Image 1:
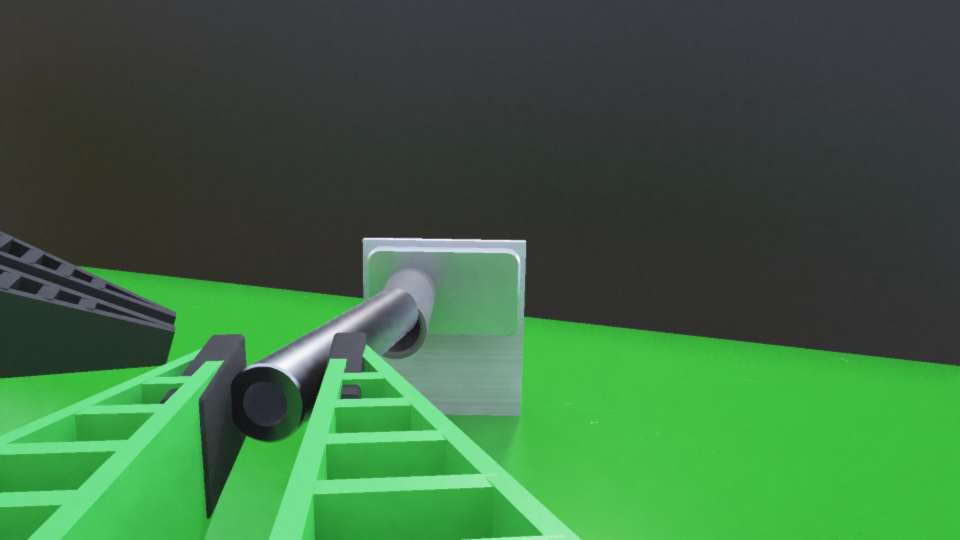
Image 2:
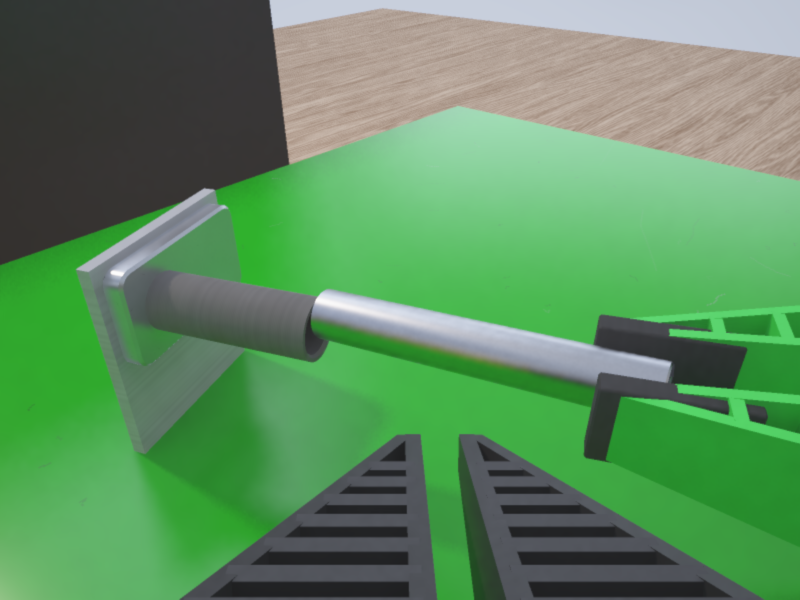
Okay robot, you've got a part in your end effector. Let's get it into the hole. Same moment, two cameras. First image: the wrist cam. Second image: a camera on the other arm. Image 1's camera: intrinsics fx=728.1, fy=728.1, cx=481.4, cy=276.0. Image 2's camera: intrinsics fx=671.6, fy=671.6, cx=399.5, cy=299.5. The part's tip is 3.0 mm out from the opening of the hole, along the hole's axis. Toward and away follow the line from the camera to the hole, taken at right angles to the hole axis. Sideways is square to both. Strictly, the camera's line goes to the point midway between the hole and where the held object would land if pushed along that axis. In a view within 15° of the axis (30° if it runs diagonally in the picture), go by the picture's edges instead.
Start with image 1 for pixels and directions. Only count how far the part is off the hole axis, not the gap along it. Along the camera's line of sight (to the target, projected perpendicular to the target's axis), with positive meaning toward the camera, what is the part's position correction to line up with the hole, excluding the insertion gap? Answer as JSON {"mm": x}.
{"mm": -5.8}
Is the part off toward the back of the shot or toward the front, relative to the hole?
Toward the front
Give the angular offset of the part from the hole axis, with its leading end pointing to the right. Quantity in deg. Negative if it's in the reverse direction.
9
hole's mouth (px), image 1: [395, 329]
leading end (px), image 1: [394, 311]
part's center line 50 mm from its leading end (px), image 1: [343, 348]
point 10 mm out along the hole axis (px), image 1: [391, 337]
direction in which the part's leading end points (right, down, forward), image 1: [0.13, -0.13, 0.98]
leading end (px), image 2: [326, 313]
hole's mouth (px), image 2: [318, 330]
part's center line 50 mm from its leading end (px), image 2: [485, 351]
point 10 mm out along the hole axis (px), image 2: [349, 336]
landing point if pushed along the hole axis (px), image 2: [316, 312]
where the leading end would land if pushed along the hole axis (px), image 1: [395, 309]
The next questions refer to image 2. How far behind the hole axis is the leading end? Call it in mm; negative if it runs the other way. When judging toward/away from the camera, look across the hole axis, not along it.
-3.6
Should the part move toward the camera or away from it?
away
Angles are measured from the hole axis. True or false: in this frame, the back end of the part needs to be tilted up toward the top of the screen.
True
